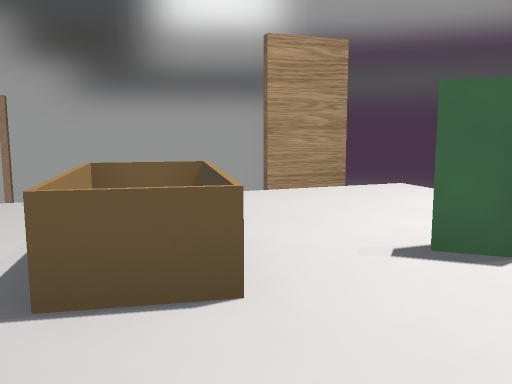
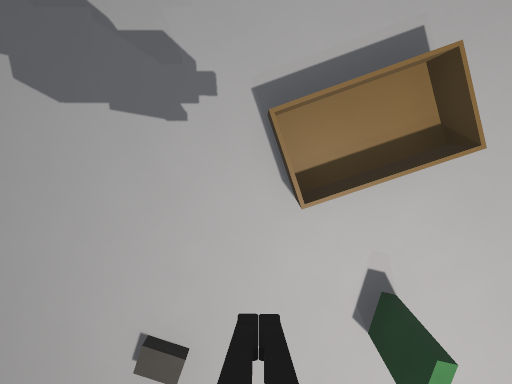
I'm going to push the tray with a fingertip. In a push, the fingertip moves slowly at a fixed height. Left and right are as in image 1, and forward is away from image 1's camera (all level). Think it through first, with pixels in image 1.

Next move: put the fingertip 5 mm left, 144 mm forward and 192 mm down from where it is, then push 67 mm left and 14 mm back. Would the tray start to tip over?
Center of mass: (146, 225)
Path: (247, 209) to (146, 213)
The push is 25 mm up, and the edge of the base is 49 mm past the center of mass.
Tipping takes table friction over about 2.0, and most tables have less.
Answer: No
